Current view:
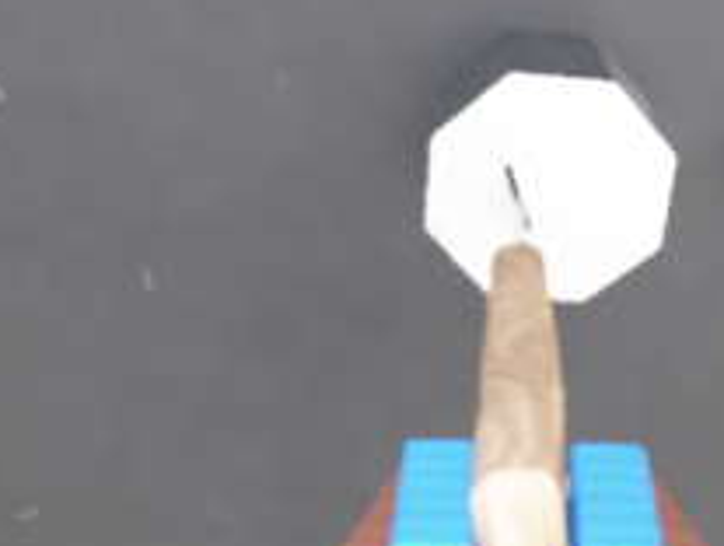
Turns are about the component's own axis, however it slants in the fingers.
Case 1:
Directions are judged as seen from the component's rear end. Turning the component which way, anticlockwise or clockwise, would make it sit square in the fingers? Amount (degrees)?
9° clockwise

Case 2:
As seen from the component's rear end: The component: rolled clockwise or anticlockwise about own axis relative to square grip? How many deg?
9° anticlockwise

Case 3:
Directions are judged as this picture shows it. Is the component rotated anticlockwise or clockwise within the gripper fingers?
anticlockwise

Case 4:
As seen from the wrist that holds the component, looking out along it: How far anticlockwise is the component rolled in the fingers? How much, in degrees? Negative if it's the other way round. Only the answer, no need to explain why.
+9
